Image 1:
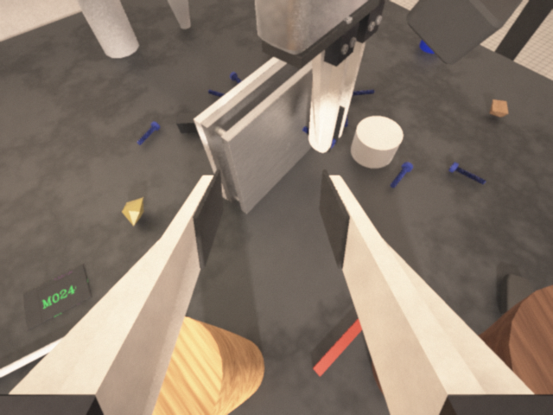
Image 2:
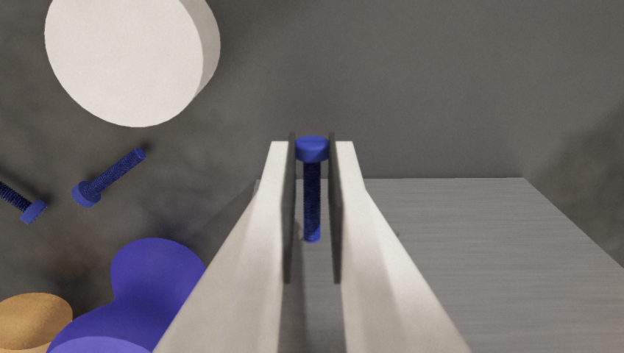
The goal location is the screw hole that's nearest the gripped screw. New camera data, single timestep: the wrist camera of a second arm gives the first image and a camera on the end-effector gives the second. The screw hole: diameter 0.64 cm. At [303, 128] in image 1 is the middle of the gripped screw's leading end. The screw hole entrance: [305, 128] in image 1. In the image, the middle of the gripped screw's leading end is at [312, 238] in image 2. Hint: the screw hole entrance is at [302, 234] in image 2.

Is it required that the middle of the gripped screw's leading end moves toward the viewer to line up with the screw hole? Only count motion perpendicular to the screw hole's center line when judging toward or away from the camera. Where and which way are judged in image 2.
no
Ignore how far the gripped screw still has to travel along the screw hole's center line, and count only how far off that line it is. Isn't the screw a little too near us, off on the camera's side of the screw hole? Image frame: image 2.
Yes
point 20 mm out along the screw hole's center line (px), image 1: [324, 139]
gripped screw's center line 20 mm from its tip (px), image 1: [322, 139]
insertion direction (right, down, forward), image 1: [-0.76, -0.54, 0.35]
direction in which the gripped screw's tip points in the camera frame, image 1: [-0.76, -0.53, 0.37]
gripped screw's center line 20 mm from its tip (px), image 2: [312, 176]
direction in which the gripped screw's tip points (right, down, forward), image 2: [0.00, 0.90, 0.43]
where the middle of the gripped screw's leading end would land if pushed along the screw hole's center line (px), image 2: [312, 238]
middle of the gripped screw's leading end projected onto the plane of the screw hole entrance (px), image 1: [303, 128]
